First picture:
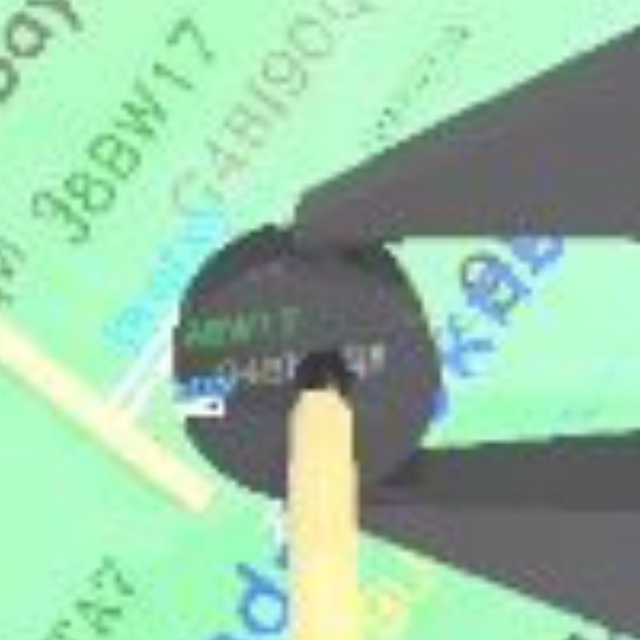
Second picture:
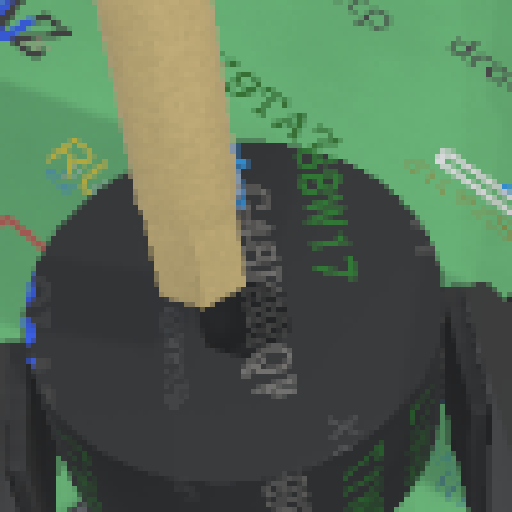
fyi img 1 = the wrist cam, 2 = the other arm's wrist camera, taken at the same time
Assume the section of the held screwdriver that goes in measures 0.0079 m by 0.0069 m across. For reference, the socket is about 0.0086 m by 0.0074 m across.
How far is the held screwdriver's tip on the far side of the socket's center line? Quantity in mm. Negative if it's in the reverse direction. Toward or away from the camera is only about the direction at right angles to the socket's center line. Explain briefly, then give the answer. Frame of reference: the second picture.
The second picture: tip at x=201, y=275, socket at x=242, y=317
The first picture: tip at x=320, y=411, socket at x=323, y=376
Let g be the gap along the axis, d the offset away from the second picture's camera, and s the offset to the right in the second picture
s ≈ -2.7 mm
In the second picture it looks 3.8 mm out along the axis: 0.58 g + 0.81 d + 0.01 s = 3.8
In the first picture it looks -1.2 mm across the axis (right is positive): -1.0 d + 0.04 s = -1.2
Solving: g = 5.1 mm, d = 1.1 mm
So: 1.1

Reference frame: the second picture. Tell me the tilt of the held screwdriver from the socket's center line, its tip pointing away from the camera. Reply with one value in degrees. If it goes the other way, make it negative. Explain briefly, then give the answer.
If it were straight, the held screwdriver would be seen about 38° from end-on
It's seen about 41° from end-on
Its rear end leans 41 - 38 = 3° away from the camera, so its tip points toward the camera
So: -3
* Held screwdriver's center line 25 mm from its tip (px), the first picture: x=322, y=498
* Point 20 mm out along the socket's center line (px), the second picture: x=219, y=159
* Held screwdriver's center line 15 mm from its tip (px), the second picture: x=179, y=144
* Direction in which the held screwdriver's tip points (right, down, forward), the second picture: [0.14, 0.78, 0.61]
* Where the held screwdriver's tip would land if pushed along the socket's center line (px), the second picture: x=208, y=312
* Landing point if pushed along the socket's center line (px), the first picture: x=317, y=396

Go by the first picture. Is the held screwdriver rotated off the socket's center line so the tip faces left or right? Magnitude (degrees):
Right, 4°
